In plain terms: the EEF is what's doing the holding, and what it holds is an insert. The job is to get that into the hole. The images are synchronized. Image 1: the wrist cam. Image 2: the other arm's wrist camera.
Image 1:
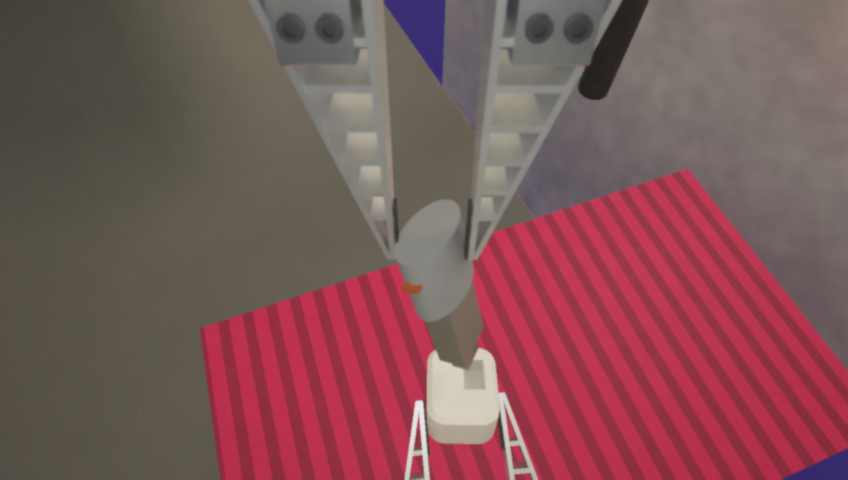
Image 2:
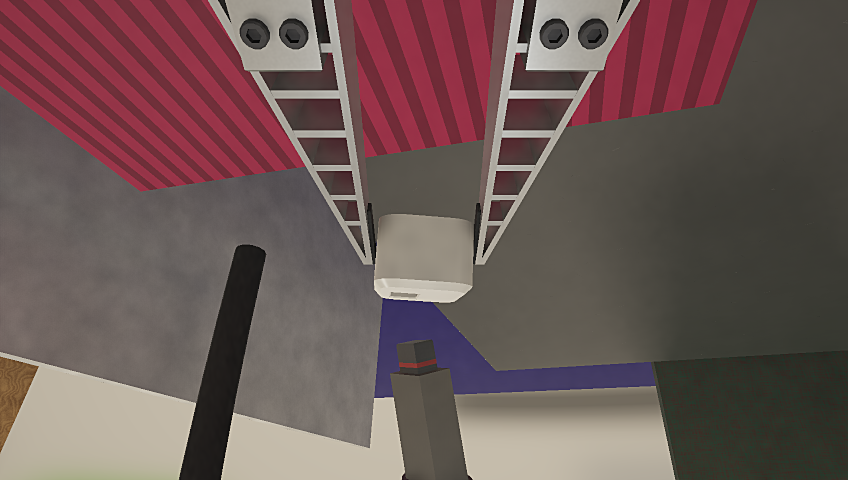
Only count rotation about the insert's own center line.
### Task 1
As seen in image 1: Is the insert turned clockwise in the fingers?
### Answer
Yes
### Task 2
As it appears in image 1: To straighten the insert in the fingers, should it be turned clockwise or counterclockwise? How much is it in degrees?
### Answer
25° counterclockwise
